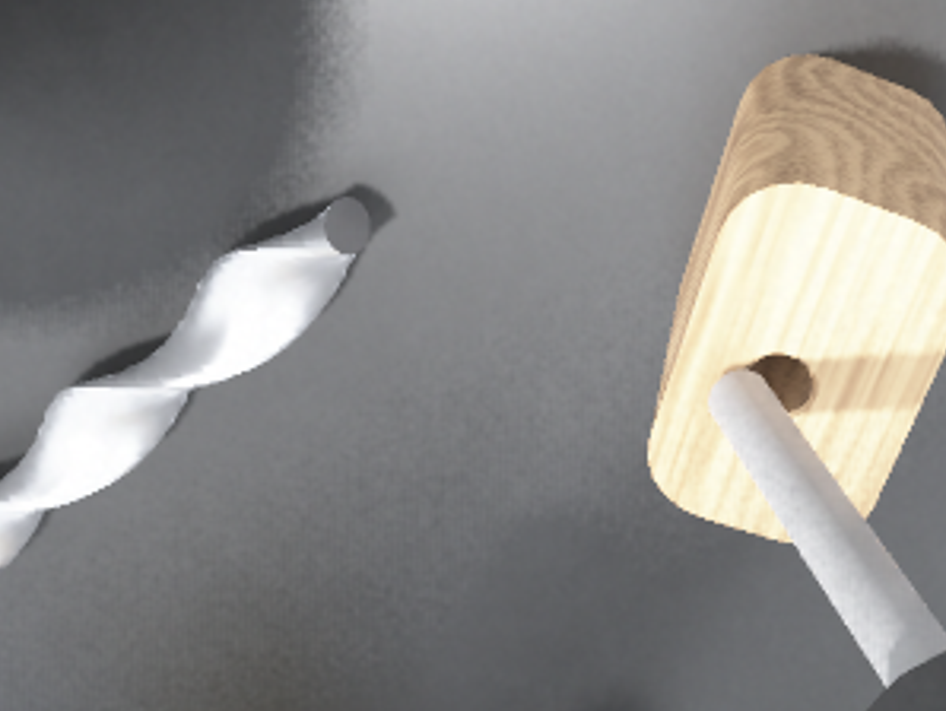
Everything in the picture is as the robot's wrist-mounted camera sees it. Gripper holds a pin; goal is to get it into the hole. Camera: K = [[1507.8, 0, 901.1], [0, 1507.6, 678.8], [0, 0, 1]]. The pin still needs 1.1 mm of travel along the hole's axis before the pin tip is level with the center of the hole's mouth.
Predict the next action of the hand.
Tilt the pin's tail end 22° to the left and 5° away from the viewer, pivoting on its tip. Shift the pin 3 mm to the right and 1 mm toward the viewer. Then push it straight in.
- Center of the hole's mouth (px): [778, 386]
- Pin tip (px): [738, 398]
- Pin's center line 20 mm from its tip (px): [828, 531]
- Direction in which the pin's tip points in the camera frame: [-0.39, -0.59, 0.70]
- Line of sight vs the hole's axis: 31°
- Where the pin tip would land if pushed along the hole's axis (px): [739, 391]
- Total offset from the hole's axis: 3 mm
